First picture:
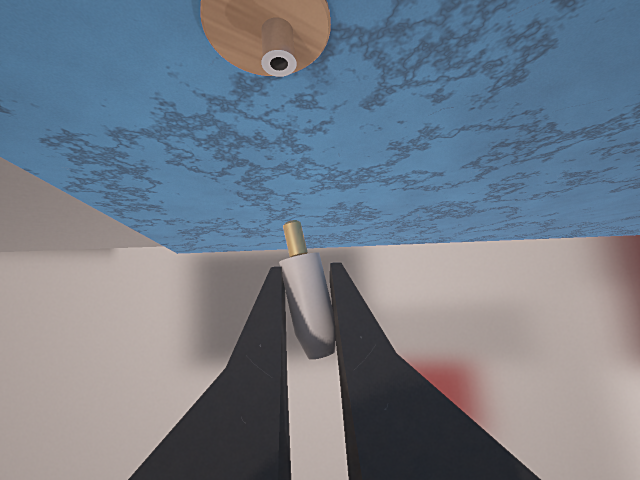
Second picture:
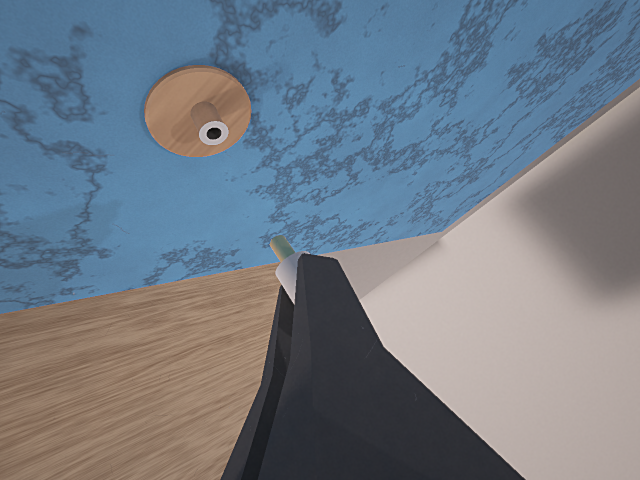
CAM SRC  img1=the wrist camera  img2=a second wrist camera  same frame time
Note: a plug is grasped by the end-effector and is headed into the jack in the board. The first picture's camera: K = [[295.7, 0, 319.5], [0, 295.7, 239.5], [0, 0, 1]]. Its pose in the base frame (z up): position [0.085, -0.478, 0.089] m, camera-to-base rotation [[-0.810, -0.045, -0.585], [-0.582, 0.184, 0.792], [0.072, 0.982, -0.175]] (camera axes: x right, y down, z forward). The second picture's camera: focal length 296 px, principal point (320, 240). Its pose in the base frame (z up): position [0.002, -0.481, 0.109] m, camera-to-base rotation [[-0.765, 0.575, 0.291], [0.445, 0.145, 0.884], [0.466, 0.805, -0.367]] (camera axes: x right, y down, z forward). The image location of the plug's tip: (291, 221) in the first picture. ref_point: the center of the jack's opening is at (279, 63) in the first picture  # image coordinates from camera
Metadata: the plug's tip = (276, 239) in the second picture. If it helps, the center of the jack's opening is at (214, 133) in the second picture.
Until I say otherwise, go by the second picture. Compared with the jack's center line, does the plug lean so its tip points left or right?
Left

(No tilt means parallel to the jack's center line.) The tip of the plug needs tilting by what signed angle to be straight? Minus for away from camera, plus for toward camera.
+7.5°

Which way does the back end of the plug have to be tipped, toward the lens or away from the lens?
Away from the lens

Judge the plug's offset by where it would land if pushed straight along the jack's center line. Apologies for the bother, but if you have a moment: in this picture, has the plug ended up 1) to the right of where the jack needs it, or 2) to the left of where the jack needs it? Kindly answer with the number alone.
1

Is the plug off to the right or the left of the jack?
It's off to the right.
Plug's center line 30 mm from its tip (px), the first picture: (314, 322)
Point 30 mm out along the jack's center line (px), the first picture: (283, 150)
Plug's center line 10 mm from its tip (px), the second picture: (291, 262)
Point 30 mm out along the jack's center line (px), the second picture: (243, 191)
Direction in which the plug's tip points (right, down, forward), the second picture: [-0.54, -0.70, 0.47]
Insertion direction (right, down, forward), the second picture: [-0.47, -0.81, 0.37]
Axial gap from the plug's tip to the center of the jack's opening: 51.7 mm
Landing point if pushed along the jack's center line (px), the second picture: (221, 131)
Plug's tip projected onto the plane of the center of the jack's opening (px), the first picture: (282, 69)

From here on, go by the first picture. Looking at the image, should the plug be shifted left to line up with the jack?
Yes

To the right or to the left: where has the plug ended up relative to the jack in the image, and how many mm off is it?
To the right, 1.0 mm

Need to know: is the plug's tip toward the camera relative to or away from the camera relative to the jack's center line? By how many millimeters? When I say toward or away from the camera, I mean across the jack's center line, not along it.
Away, 2.6 mm

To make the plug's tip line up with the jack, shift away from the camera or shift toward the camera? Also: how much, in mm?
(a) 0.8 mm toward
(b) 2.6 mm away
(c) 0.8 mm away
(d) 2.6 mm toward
d
